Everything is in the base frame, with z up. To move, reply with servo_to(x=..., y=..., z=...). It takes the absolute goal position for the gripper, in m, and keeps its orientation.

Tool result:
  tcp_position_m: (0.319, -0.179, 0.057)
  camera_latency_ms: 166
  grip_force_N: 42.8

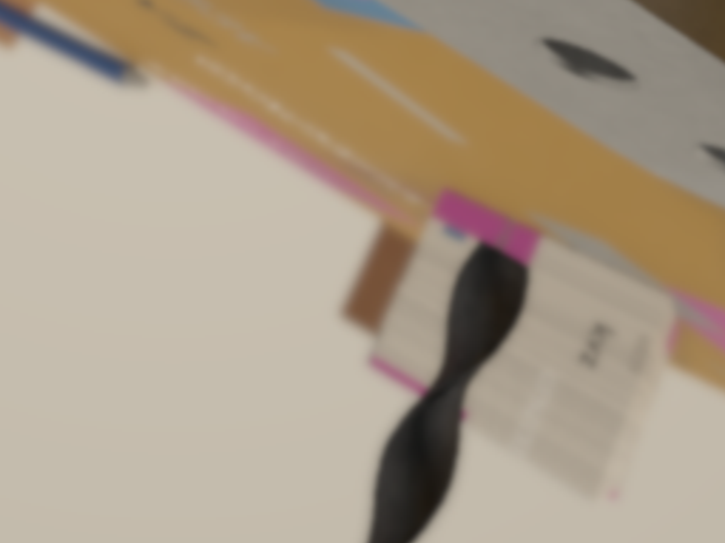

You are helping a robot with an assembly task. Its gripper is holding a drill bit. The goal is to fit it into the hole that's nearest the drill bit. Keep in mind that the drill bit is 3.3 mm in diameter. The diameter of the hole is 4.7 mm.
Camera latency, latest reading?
166 ms
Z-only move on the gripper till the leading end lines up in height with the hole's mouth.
servo_to(x=0.319, y=-0.179, z=0.047)
